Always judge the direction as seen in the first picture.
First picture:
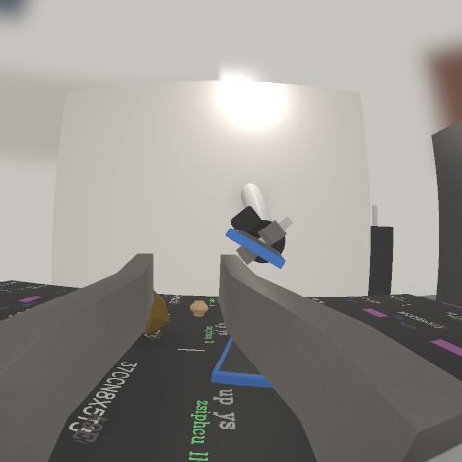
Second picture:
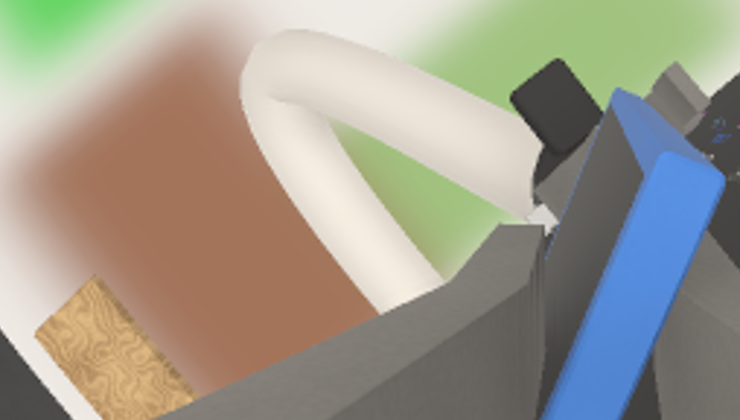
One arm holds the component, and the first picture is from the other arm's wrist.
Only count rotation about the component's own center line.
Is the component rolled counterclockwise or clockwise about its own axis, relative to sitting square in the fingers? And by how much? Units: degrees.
counterclockwise, 22°
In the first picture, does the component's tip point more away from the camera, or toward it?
toward
